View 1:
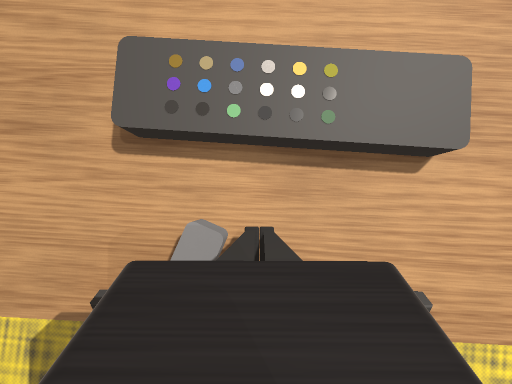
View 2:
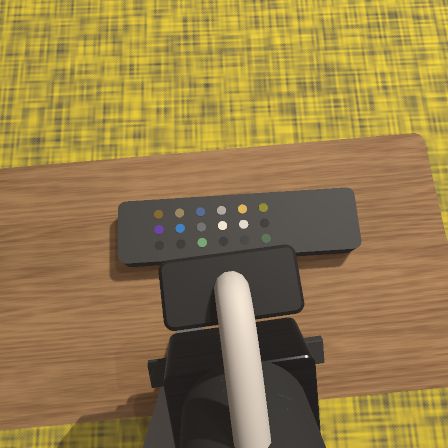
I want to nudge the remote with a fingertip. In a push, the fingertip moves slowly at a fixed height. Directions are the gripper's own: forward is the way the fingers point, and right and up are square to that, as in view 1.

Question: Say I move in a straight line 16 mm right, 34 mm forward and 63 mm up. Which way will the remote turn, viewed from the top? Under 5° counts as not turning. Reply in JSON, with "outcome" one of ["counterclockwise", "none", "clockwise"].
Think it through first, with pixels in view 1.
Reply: The push goes from (259, 231) to (287, 99).
In view 1, it goes mostly up.
The center of mass is at (287, 99).
The push's line passes through the center of mass.
Pushing up, through the center of mass, slides it with almost no turn.
Answer: {"outcome": "none"}
